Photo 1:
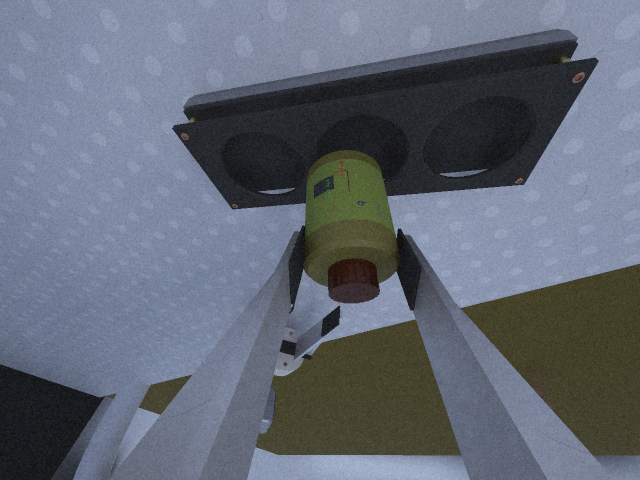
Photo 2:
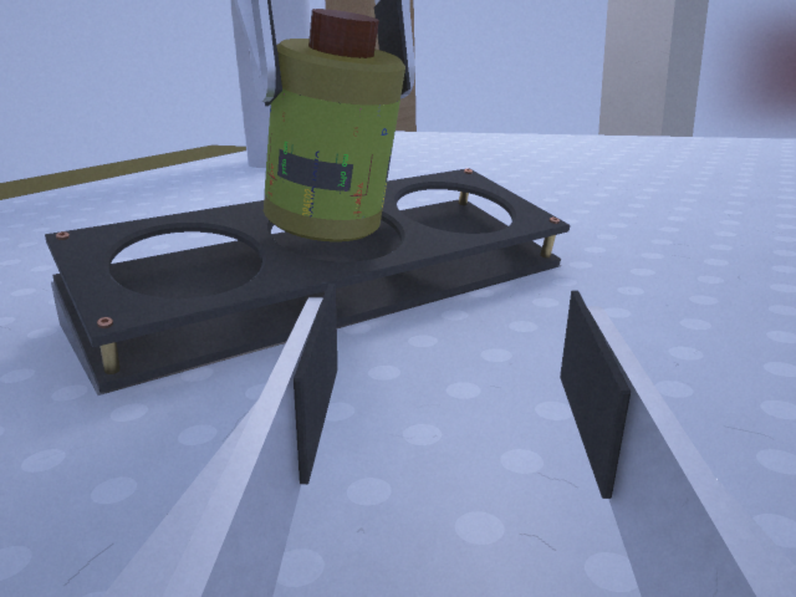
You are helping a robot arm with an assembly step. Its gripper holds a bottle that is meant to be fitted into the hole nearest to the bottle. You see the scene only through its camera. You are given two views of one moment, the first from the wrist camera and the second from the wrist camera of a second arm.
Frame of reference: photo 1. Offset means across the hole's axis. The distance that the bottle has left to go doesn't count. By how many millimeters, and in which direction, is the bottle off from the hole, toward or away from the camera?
8.3 mm away from the camera
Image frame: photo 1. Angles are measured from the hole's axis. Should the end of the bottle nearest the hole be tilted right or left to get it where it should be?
right
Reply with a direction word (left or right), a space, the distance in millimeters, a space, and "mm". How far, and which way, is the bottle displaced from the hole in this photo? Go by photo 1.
left 11.0 mm
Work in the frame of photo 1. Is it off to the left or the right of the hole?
left
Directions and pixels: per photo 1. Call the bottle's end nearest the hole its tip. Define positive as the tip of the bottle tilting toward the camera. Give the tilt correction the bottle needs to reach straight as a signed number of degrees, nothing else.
2
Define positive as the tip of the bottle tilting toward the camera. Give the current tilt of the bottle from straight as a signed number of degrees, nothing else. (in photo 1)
-2
